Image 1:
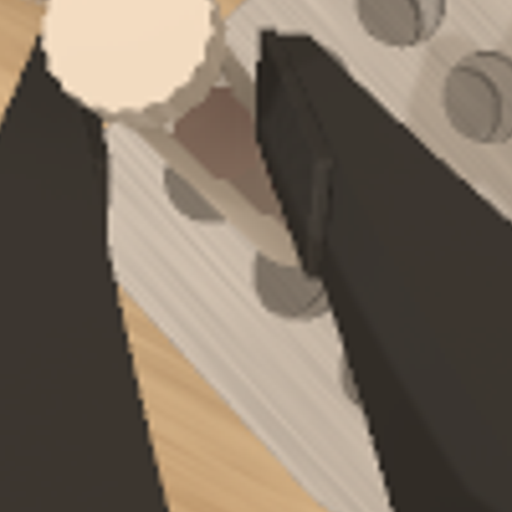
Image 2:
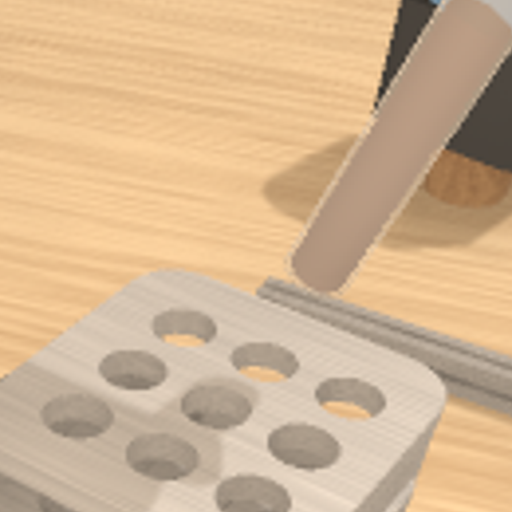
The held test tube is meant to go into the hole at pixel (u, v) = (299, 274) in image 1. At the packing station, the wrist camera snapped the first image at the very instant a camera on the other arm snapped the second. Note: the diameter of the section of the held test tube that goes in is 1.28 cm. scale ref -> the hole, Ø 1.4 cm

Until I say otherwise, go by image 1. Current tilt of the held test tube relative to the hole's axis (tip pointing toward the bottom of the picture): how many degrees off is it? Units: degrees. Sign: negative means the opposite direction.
+10
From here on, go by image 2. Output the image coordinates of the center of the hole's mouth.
(264, 361)
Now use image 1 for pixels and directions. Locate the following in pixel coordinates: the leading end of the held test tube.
(296, 220)
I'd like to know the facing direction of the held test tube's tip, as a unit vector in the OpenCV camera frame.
[0.35, 0.26, 0.90]
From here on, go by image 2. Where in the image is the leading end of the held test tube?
(313, 277)
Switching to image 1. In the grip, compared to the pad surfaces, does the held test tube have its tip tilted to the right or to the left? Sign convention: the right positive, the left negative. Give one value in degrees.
+21
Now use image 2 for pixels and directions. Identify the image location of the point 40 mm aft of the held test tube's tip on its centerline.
(443, 76)
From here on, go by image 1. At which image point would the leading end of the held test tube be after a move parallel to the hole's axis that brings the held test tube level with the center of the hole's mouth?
(281, 223)
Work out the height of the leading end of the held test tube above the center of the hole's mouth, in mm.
22.9 mm
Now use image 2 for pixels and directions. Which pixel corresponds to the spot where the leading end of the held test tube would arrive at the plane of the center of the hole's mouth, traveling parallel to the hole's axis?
(288, 382)
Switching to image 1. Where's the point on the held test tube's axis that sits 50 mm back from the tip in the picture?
(219, 132)
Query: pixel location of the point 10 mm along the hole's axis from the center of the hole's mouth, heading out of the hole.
(305, 274)
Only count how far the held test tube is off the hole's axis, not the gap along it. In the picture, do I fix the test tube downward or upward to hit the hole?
Fix it downward in the picture.
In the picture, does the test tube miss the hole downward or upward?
It misses upward in the picture.
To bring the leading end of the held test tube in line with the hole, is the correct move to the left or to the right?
right
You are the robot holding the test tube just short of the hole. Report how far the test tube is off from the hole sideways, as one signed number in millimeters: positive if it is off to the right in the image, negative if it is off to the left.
-2.5 mm
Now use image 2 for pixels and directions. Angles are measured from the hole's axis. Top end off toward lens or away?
toward
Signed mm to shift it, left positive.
5.6 mm
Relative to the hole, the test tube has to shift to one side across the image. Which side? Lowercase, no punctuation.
left
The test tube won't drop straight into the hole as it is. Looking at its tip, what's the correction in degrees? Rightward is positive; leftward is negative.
+18°
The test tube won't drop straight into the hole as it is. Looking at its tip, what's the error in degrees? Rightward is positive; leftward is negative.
-18°
